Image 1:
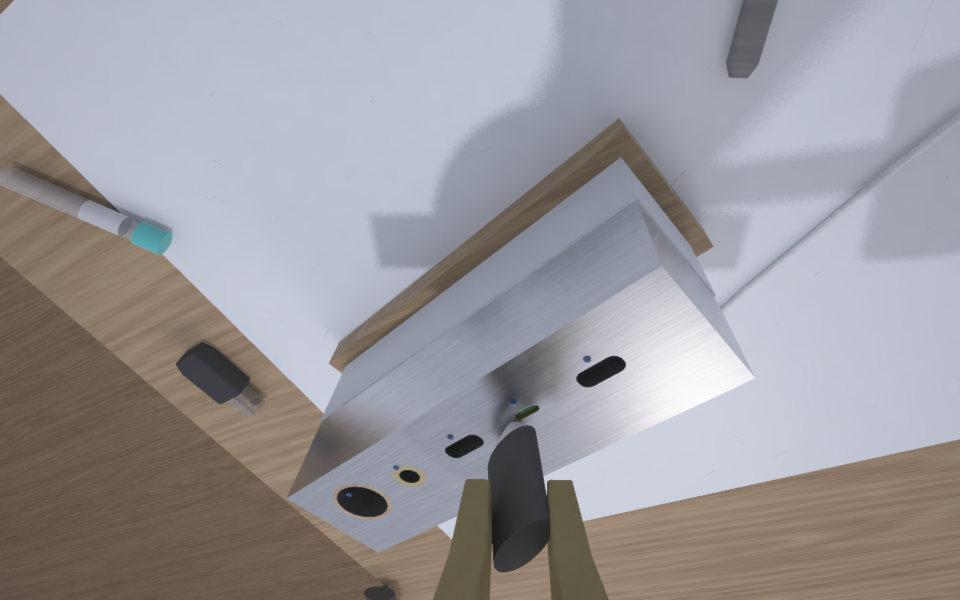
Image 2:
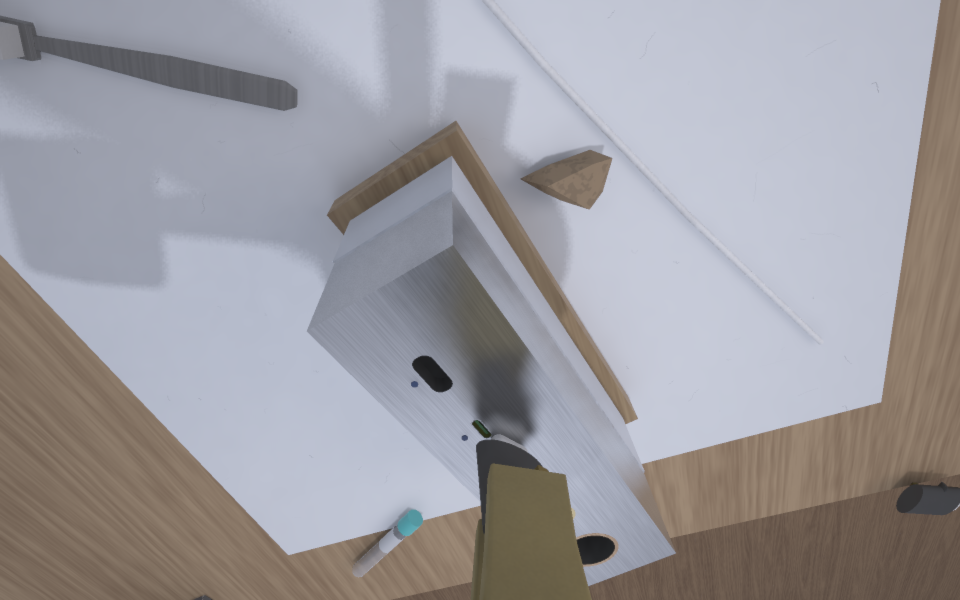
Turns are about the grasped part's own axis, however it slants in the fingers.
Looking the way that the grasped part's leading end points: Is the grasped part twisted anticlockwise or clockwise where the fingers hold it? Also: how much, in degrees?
clockwise, 27 deg

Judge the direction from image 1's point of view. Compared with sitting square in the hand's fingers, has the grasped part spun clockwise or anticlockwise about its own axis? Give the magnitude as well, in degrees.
clockwise, 27 deg

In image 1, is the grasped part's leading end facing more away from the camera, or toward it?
away
